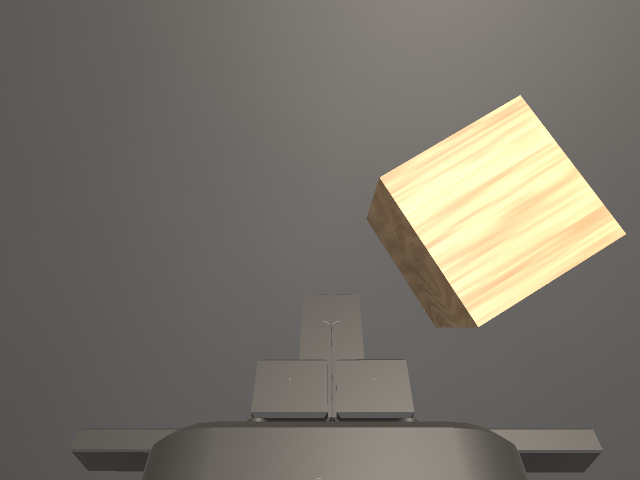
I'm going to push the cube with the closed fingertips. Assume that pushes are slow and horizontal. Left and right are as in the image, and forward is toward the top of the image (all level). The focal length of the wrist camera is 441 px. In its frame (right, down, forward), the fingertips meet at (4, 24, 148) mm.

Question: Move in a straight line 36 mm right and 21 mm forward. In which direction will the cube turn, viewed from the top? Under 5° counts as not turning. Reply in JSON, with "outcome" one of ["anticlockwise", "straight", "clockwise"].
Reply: {"outcome": "straight"}

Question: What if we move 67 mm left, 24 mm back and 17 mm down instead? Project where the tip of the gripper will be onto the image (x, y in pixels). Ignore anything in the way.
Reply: (148, 379)

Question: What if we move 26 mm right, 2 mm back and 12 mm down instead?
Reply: (402, 316)

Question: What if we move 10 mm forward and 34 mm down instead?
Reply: (331, 288)

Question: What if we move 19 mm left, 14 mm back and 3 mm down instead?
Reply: (275, 351)

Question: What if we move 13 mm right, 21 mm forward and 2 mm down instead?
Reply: (369, 248)

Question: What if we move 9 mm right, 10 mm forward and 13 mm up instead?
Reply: (361, 275)
